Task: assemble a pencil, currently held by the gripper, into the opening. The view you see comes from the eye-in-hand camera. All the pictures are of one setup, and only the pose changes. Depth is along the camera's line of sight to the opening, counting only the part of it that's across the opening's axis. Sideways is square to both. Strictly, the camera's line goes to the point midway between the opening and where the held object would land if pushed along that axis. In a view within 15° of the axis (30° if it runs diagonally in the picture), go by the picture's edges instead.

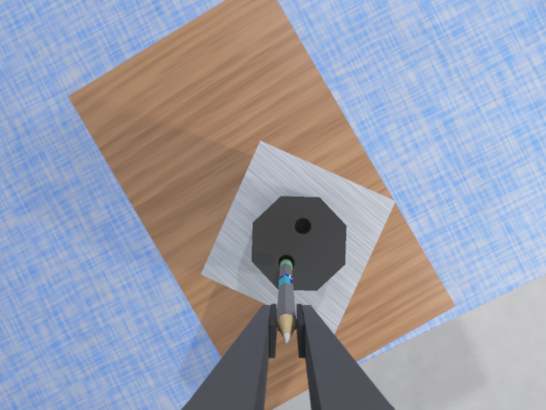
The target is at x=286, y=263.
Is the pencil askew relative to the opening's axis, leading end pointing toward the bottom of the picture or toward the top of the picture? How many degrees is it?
0°
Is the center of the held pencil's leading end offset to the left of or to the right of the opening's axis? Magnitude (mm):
0.0 mm
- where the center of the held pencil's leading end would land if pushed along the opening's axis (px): x=286, y=263
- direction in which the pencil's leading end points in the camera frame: [0.02, -0.02, 1.00]

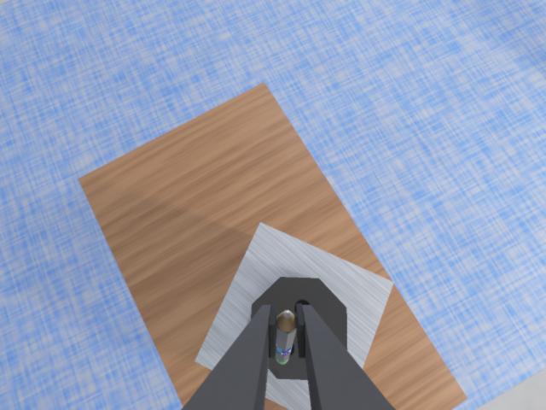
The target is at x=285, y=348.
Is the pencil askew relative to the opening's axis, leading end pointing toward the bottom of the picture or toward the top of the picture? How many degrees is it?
19° down
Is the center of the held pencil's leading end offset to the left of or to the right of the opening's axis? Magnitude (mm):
2.0 mm left
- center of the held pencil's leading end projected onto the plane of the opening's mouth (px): x=282, y=353
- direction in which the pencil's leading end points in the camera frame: [-0.01, 0.52, 0.85]

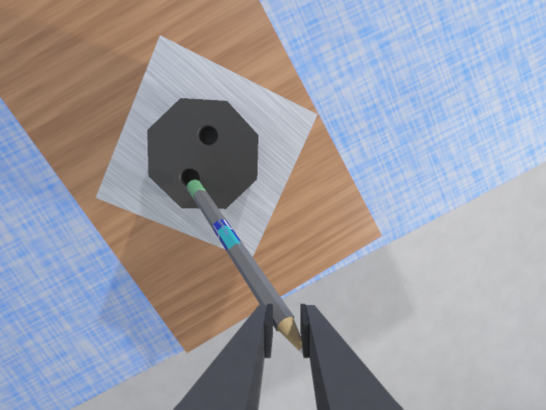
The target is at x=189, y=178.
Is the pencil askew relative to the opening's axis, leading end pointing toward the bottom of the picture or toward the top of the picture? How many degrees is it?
24° up
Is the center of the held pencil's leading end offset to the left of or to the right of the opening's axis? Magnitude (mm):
3.0 mm right
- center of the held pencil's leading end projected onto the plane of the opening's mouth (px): x=195, y=183
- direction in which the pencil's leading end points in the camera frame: [-0.50, -0.52, 0.69]

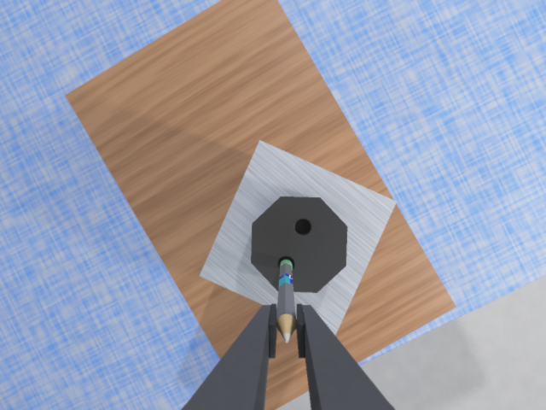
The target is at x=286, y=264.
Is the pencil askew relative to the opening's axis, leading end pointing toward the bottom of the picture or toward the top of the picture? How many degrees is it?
0°
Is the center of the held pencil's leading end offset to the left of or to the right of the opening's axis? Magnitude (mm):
0.0 mm
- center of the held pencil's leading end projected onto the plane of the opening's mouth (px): x=286, y=264
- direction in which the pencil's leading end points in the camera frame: [0.02, -0.02, 1.00]

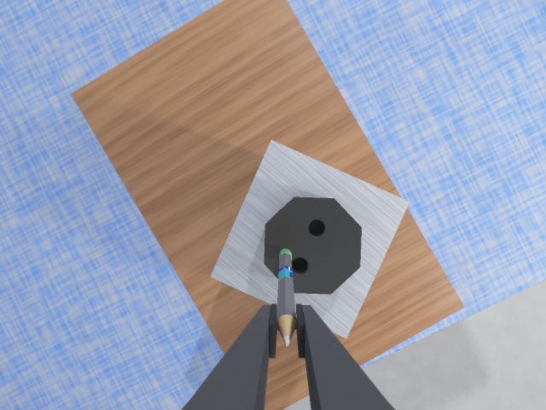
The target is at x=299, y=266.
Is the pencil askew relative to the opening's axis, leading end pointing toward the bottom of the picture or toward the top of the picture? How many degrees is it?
4° up
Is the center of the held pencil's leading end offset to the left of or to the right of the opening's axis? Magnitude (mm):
8.7 mm left
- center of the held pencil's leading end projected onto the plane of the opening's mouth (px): x=285, y=254
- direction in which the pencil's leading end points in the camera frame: [0.02, -0.09, 1.00]

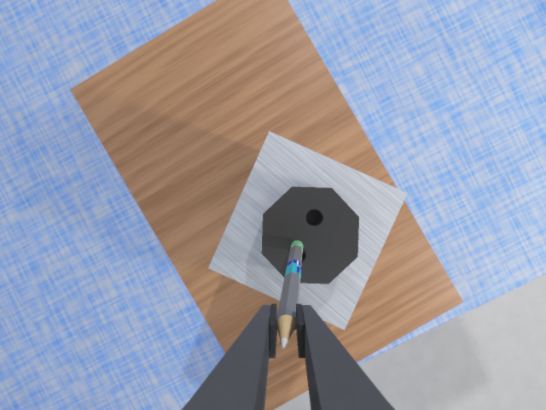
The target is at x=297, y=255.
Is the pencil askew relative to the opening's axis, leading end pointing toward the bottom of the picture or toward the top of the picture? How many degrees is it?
7° up
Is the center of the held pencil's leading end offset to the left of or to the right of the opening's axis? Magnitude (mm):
0.1 mm left
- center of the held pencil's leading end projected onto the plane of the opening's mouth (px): x=297, y=245
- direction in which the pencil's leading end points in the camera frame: [0.09, -0.15, 0.98]

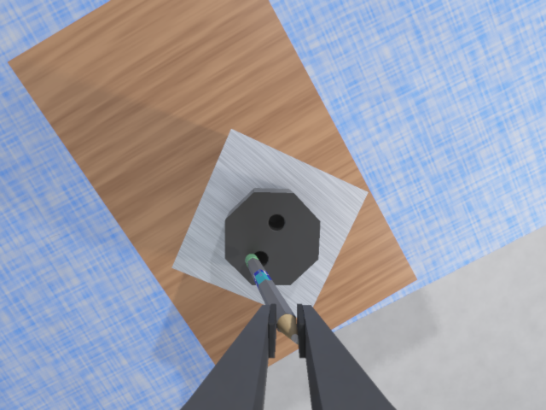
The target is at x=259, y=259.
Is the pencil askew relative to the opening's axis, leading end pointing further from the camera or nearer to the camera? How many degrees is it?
5° further
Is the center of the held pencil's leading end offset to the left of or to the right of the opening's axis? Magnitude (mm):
5.5 mm left
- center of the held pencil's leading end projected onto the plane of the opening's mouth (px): x=251, y=256
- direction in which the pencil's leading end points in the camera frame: [-0.21, -0.06, 0.98]

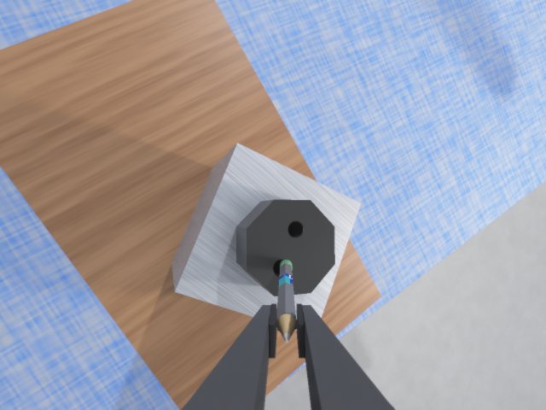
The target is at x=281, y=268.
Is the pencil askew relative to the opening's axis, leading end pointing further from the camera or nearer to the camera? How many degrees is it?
18° further
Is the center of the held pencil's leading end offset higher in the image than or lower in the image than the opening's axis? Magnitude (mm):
2.9 mm higher
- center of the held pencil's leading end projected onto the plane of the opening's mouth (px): x=285, y=265
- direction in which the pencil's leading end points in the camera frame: [0.02, -0.02, 1.00]
